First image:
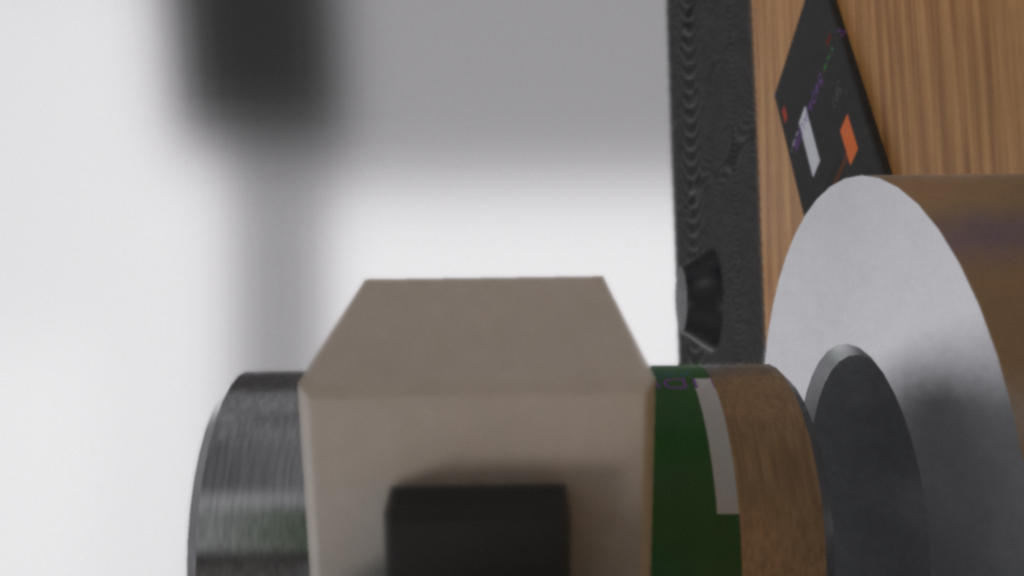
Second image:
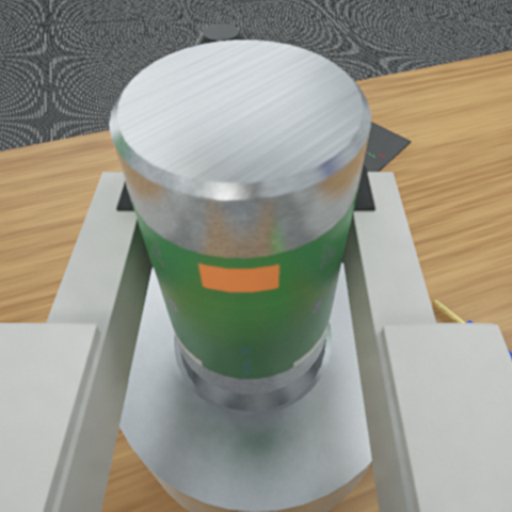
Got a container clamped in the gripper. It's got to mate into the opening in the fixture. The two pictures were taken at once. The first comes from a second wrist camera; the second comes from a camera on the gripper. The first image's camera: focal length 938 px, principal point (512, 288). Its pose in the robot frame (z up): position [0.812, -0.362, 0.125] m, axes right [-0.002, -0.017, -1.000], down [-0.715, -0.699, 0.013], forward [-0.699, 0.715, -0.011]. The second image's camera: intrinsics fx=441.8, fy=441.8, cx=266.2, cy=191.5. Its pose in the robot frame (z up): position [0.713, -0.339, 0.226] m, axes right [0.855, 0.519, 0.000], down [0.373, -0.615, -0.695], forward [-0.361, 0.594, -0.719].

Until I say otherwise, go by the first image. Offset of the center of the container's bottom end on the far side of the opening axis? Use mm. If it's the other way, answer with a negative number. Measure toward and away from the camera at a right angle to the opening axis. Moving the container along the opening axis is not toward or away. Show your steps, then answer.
The first image: leading end at (783, 521), opening at (851, 517)
The second image: leading end at (251, 318), opening at (253, 331)
Let g be the gap along the axis, d the offset away from the first image's camera, and s the offset downward in the first image
s ≈ 0.6 mm
In the first image it looks 11.4 mm out along the axis: 0.94 g + 0.34 d = 11.4
In the second image it looks 4.7 mm out along the axis: 0.45 g + 0.82 d - 0.36 s = 4.7
Solving: g = 12.4 mm, d = -0.8 mm
So: -0.8
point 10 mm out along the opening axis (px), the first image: (794, 518)
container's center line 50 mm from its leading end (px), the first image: (498, 526)
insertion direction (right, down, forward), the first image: [1.00, -0.01, 0.01]
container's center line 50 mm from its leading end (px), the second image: (247, 233)
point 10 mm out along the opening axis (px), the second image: (252, 319)
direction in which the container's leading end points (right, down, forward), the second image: [0.00, 0.69, 0.72]
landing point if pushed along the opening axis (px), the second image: (252, 333)
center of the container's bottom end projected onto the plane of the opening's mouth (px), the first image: (853, 520)
